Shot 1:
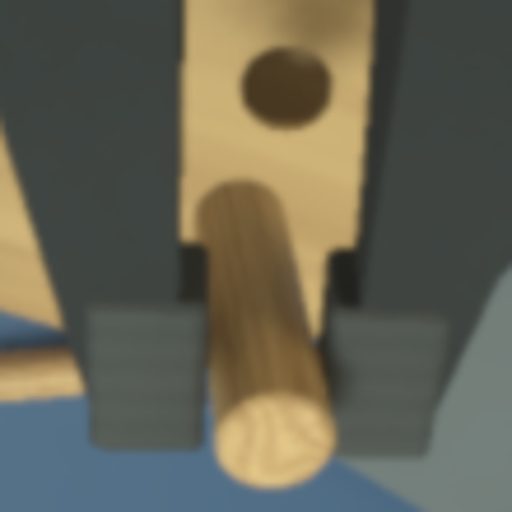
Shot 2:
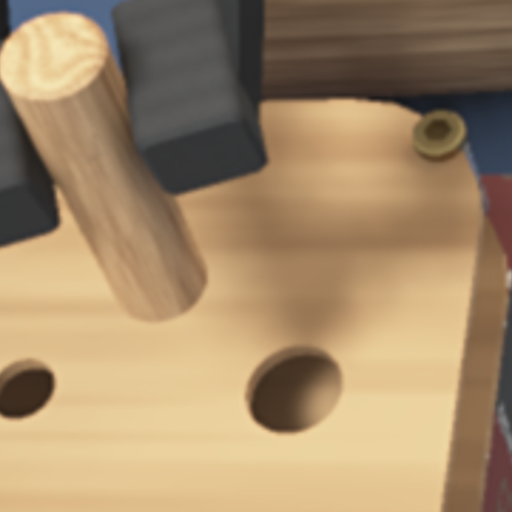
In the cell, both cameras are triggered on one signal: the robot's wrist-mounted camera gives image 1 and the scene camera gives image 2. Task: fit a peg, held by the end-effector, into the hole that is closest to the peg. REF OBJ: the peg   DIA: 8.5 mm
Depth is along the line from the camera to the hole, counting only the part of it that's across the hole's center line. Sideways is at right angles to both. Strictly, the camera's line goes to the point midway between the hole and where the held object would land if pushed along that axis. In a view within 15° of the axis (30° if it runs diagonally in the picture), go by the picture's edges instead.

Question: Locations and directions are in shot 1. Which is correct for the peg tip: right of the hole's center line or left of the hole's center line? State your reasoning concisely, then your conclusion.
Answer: Leading end at (239, 218), hole at (286, 89)
Gap along the axis ≈ 25.9 mm
Pushed straight in, it lands at (237, 103)
Its miss has a component of 49.3 px left
Scale that way ≈ 9.4 px/mm
Offset = 49.3 / 9.4 = 5.2 mm
So: Left
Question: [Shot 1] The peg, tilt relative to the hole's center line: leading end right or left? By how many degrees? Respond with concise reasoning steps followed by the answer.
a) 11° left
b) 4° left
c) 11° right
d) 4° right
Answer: Leading end at (239, 218)
30 mm back along its center line: (271, 417)
If it were straight, that would be at (241, 416)
The difference has a component of 30.0 px right
At about 13.83 px/mm, that's 30.0 / 13.83 = 2.2 mm
Its tail end leans asin(2.2 / 30) = 4° that way, so its leading end points left
So: b
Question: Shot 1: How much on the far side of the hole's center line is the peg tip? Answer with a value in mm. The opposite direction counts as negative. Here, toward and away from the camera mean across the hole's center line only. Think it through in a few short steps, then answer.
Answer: Shot 1: leading end at (239, 218), hole at (286, 89)
Shot 2: leading end at (162, 284), hole at (294, 389)
Let g be the gap along the axis, d the offset away from shot 1's camera, and s the offset to the right in shot 1
s ≈ -5.2 mm
In shot 1 it looks 11.3 mm out along the axis: 0.39 g + 0.92 d + 0.04 s = 11.3
In shot 2 it looks 13.9 mm out along the axis: 0.55 g - 0.82 d - 0.16 s = 13.9
Solving: g = 26.0 mm, d = 1.5 mm
So: 1.5
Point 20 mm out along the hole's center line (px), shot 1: (294, 172)
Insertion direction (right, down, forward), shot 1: [0.02, -0.65, 0.76]
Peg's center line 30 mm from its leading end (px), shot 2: (63, 78)
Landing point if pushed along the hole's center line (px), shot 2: (247, 420)
